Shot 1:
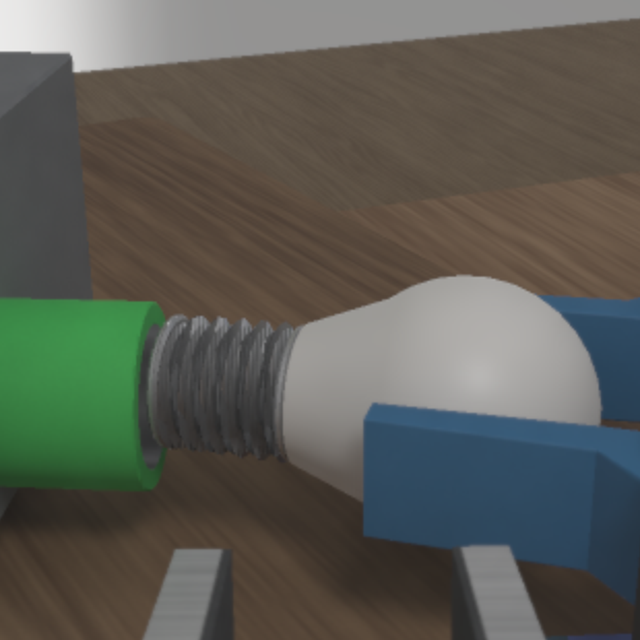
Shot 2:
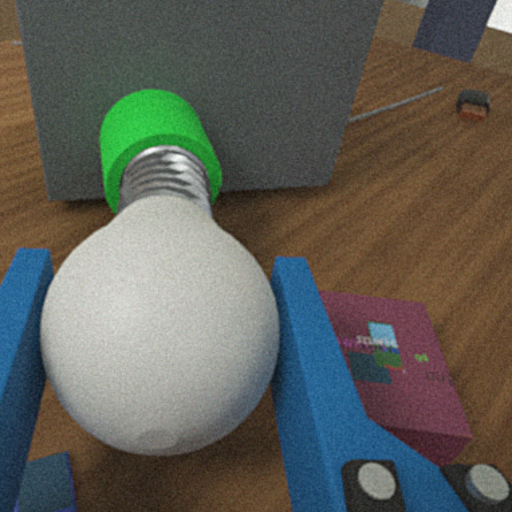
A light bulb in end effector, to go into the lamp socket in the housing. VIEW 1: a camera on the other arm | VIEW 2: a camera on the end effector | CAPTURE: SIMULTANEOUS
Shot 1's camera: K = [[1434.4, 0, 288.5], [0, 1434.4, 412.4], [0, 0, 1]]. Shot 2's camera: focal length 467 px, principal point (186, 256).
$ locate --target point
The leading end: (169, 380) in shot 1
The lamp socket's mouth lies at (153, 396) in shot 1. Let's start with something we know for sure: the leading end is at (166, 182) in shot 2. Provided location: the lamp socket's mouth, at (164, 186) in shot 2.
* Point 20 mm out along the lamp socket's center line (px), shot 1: (259, 399)
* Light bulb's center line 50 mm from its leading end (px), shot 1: (432, 407)
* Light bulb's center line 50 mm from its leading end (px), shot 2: (162, 309)
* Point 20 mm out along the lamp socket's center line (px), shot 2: (175, 226)
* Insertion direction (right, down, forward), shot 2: [-0.18, -0.66, 0.73]
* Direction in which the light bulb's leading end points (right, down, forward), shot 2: [-0.01, -0.66, 0.75]
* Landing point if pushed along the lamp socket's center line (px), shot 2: (164, 177)
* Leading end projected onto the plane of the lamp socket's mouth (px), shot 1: (152, 380)

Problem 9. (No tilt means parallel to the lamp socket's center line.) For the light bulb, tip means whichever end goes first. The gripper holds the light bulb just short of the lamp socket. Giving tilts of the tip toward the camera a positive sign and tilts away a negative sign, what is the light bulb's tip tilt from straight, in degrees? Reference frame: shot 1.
-9°

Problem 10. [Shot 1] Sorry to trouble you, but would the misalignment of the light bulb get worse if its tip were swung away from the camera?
Yes

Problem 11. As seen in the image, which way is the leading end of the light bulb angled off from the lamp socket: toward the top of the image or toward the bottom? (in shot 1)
top

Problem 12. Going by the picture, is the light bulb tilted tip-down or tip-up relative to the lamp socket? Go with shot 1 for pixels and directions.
tip-up

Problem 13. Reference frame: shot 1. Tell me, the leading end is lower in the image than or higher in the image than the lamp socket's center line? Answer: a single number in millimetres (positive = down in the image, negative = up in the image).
-3

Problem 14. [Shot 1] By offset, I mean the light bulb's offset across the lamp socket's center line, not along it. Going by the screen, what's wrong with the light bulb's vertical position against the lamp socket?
It's high

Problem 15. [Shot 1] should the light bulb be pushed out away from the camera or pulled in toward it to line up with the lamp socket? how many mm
pushed out away from the camera, 1 mm

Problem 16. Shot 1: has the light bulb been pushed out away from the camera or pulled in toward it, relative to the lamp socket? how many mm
pulled in toward the camera, 1 mm

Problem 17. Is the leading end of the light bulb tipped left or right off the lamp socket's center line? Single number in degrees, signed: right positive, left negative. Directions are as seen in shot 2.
9

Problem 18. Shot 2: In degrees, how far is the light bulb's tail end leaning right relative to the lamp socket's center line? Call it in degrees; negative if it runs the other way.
-9
